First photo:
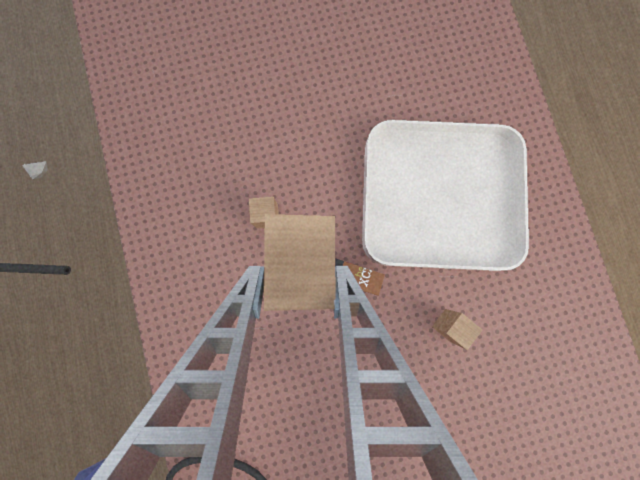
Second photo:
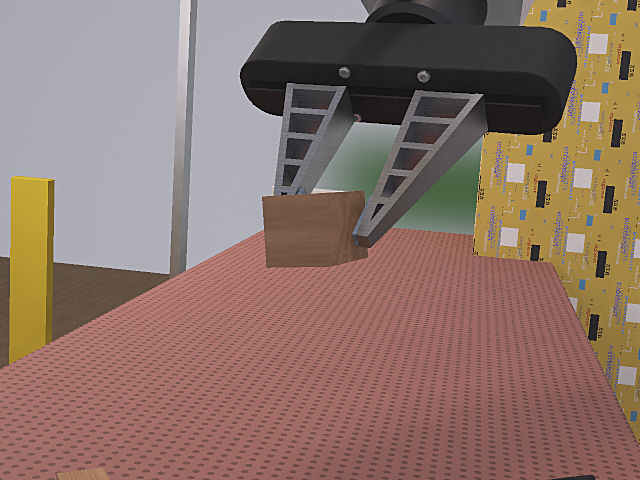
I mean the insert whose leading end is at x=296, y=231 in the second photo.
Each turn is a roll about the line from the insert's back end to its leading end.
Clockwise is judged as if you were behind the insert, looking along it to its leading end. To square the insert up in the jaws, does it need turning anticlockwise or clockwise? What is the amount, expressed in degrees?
anticlockwise, 9°
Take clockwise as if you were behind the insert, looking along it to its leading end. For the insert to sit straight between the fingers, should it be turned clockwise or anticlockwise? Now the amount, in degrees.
anticlockwise, 9°
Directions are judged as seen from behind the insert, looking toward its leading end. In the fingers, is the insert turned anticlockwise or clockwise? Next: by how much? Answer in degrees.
clockwise, 9°
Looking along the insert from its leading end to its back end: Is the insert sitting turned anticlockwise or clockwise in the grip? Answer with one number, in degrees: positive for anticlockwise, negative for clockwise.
9
